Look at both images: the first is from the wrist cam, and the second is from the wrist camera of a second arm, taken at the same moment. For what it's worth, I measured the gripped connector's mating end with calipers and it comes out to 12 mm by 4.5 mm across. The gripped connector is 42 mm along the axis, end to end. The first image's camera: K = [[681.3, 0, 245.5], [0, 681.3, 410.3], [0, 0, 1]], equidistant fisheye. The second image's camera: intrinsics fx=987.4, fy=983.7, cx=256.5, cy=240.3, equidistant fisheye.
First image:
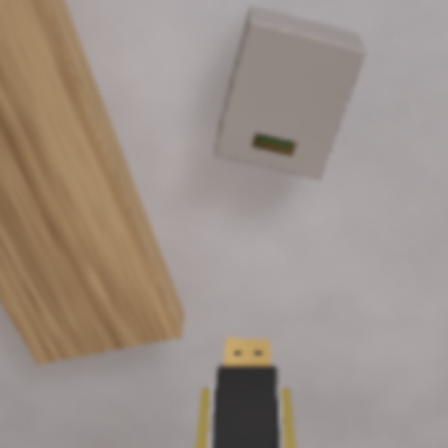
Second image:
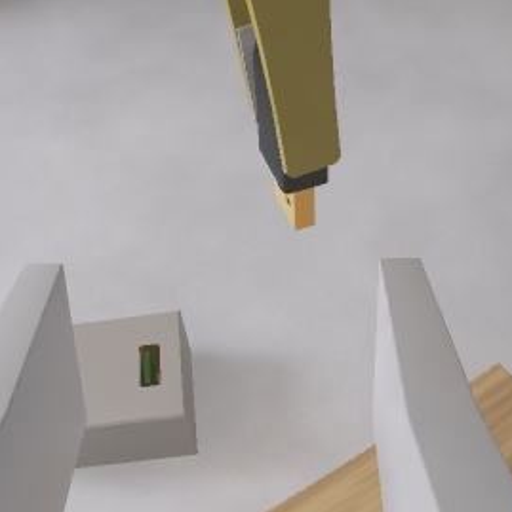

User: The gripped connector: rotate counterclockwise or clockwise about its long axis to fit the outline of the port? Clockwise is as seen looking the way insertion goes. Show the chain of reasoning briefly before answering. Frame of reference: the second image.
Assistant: Across its leading end, its midline runs from [284, 212] to [305, 206]
Matched to the port, that would run from [284, 210] to [305, 208]
So it's rolled about 14° counterclockwise
Answer: clockwise

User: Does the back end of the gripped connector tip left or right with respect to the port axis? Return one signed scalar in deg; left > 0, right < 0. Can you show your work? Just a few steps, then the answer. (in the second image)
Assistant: Leading end at [294, 209]
10 mm back along its center line: [293, 174]
If it were straight, that would be at [291, 174]
The difference has a component of 2.4 px right
At about 4.98 px/mm, that's 2.4 / 4.98 = 0.5 mm
Its back end leans asin(0.5 / 10) = 3° that way, so its leading end points left
Answer: -3
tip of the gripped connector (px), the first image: [248, 343]
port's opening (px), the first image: [274, 144]
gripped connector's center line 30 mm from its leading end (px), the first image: [245, 432]
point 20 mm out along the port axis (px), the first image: [275, 177]
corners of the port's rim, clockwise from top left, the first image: [254, 132], [297, 142], [292, 157], [250, 147]
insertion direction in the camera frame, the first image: [0.01, -0.74, 0.67]
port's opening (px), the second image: [149, 365]
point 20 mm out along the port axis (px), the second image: [133, 312]
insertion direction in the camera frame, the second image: [0.10, 0.68, 0.72]
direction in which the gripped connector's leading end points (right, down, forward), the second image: [0.05, 0.69, 0.72]
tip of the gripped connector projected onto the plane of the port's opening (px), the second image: [308, 336]
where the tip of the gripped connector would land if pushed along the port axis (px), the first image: [249, 252]
